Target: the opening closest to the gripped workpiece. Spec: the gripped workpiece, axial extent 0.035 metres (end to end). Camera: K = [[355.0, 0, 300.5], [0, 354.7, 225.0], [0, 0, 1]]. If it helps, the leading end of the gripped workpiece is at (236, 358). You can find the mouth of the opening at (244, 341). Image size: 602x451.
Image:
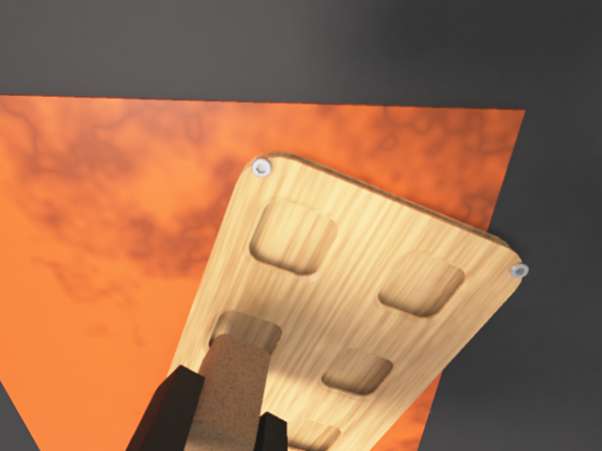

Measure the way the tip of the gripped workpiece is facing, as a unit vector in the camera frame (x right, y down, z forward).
[0.07, -0.47, 0.88]
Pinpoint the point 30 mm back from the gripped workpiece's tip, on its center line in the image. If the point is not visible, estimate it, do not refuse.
(214, 434)
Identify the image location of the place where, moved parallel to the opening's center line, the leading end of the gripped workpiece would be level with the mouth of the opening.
(238, 347)
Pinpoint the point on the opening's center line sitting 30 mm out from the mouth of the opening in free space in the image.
(230, 411)
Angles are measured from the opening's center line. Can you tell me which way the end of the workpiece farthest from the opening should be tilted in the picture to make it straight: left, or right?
Right
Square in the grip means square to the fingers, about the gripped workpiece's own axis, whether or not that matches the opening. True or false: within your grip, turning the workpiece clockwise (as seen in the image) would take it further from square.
False
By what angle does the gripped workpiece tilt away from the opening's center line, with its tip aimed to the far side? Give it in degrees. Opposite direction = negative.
0
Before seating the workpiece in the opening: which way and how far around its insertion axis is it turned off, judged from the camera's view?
clockwise 6°
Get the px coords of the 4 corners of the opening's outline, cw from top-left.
(222, 308), (286, 329), (263, 370), (204, 353)
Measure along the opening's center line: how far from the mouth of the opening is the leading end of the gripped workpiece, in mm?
5.7 mm
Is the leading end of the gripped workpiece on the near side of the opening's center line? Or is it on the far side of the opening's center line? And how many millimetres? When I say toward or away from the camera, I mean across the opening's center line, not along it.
Far side, 3.9 mm
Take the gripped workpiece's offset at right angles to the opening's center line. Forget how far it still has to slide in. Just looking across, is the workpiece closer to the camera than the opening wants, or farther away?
farther away
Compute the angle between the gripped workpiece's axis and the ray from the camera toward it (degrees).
50°
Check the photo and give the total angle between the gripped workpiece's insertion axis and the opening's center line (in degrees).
3°
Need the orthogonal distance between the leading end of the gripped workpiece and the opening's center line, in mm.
4.3 mm
